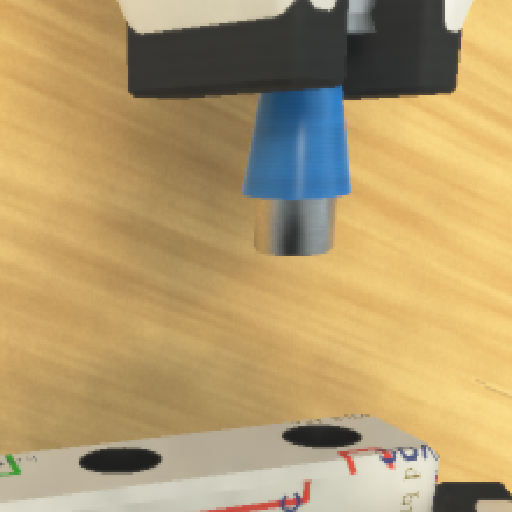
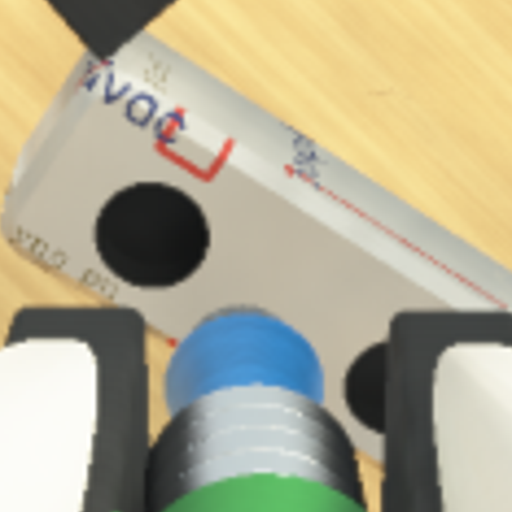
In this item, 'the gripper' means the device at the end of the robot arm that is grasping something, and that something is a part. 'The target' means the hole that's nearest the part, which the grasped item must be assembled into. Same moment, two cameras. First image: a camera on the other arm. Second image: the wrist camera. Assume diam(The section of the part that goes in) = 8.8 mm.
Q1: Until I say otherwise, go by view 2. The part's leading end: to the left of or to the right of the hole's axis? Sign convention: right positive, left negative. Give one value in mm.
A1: 7.8
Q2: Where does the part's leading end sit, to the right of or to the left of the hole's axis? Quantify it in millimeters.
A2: Right, 7.8 mm
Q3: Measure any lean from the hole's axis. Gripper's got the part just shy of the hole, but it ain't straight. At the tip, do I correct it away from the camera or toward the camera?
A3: Toward
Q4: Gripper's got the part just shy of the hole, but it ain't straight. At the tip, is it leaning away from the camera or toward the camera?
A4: Away
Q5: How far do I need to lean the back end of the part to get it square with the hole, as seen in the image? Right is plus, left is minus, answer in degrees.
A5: -2°
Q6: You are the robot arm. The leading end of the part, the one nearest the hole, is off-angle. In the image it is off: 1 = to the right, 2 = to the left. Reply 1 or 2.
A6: 2
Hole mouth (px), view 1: (321, 435)
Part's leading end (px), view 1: (293, 249)
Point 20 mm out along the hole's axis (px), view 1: (330, 271)
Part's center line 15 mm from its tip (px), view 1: (300, 98)
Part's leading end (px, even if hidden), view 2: (241, 356)
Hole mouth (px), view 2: (152, 236)
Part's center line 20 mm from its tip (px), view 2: (252, 476)
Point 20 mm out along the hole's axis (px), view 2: (140, 332)
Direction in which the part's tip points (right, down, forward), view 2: [-0.07, -0.47, 0.88]
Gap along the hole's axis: 23.3 mm
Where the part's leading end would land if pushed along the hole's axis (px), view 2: (242, 241)
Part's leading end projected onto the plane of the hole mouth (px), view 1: (285, 450)
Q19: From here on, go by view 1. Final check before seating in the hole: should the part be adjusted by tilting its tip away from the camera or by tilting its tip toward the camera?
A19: It should be adjusted by tilting its tip 3° toward the camera.
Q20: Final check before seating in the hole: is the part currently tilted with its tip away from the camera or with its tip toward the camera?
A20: It is tilted with its tip 3° away from the camera.
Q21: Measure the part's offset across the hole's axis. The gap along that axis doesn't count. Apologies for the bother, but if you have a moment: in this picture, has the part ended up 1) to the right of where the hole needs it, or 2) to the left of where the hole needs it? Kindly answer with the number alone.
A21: 2
